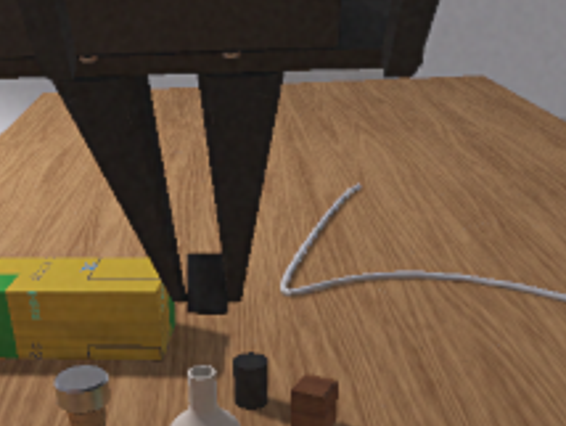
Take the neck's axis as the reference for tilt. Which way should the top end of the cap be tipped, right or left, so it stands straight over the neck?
It should be tipped left.

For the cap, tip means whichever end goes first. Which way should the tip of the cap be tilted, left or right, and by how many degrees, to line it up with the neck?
Right, 4 degrees

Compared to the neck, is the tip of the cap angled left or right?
Left.

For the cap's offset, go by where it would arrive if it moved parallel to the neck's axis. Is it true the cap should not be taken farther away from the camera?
Yes

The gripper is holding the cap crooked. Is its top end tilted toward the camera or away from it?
away

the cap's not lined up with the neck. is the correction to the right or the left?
to the left

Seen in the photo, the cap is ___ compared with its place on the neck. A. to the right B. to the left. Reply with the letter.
A

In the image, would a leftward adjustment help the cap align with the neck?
Yes
